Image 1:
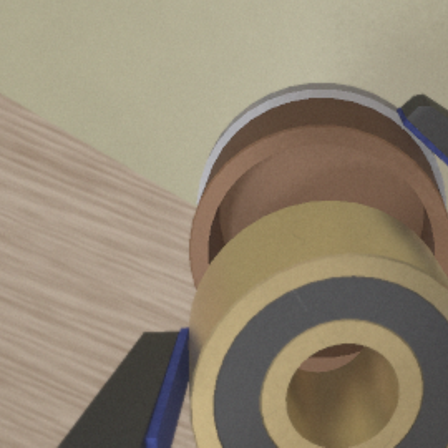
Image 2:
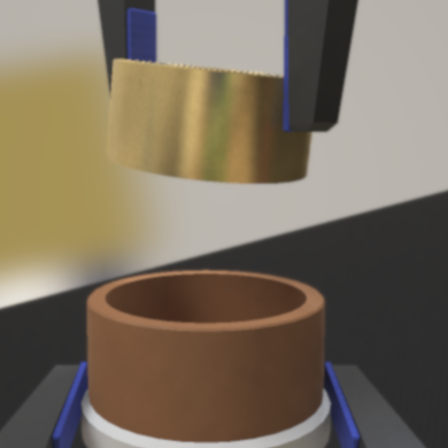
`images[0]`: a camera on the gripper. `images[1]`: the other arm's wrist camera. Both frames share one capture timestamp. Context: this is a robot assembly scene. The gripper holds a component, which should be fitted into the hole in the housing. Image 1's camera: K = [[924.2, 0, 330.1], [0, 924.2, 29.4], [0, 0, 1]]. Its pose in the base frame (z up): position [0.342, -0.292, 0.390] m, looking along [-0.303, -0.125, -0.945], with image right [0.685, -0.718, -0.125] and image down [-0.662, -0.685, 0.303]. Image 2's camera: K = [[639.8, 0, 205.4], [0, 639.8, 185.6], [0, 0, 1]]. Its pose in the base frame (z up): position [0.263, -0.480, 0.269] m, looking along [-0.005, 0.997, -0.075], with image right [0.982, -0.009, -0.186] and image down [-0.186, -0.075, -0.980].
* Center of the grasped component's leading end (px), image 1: (322, 326)
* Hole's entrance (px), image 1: (321, 253)
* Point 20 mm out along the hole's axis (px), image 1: (320, 301)
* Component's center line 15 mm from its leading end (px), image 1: (337, 377)
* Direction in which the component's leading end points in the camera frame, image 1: [-0.16, -0.18, 0.97]
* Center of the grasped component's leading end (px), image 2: (207, 163)
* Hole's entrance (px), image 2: (205, 294)
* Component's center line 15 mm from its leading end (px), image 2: (214, 92)
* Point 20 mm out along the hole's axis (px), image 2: (205, 203)
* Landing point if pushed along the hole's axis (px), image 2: (207, 294)
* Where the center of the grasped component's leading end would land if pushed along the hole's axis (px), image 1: (322, 252)
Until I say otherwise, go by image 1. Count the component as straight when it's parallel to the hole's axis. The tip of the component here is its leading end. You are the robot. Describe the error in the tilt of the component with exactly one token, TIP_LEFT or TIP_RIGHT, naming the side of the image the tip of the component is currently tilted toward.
TIP_LEFT
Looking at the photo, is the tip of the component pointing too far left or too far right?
It's pointing too far left.
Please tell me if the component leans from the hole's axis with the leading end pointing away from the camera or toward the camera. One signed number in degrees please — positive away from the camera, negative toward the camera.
-1
